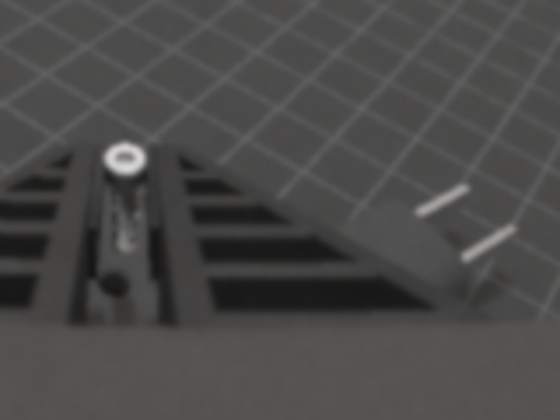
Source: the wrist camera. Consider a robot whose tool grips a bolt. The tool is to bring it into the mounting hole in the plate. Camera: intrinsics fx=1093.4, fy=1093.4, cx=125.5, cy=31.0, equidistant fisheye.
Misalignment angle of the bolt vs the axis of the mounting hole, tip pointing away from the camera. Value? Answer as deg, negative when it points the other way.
1.6

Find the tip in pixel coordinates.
[123, 244]

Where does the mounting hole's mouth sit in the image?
[114, 282]

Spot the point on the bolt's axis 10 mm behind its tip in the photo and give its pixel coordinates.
[124, 198]

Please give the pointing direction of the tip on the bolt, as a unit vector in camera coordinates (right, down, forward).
[-0.01, 0.81, 0.59]

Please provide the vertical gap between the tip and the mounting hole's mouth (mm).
9.6 mm

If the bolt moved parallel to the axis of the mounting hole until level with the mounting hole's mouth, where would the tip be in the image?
[114, 283]

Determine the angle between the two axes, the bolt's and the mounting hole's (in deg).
7.9 degrees
